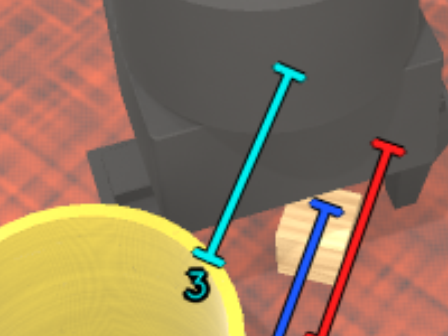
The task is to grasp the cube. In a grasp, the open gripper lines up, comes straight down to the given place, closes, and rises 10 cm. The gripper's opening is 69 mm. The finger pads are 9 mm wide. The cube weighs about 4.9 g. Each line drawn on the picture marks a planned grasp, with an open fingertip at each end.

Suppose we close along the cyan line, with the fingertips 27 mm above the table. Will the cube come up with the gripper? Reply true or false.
false
